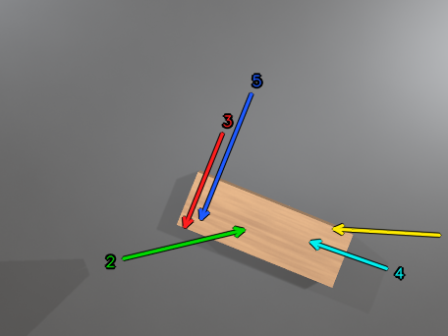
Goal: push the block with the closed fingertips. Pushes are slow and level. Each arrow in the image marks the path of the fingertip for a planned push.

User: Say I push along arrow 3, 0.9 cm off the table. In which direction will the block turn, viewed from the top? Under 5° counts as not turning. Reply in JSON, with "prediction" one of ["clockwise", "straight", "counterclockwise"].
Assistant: {"prediction": "counterclockwise"}
